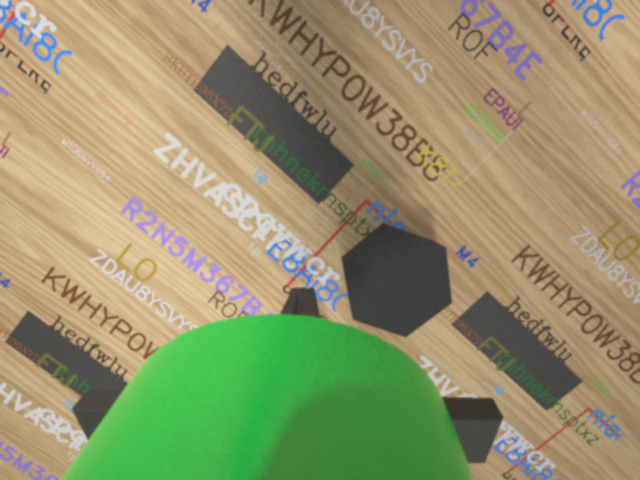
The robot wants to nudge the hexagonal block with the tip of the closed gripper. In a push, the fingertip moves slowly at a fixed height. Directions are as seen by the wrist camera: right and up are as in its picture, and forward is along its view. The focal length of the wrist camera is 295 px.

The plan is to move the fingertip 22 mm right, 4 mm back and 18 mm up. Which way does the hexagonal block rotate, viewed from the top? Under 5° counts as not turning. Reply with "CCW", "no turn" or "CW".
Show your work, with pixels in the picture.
The push goes from [303, 293] to [355, 251].
In the picture, it goes mostly right.
The center of mass is at [394, 279].
The push's line passes above the center of mass.
Pushing right, above the center of mass, turns it clockwise.
Answer: CW

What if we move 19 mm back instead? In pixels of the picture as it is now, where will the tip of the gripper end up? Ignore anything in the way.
[300, 302]

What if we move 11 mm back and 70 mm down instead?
[302, 471]
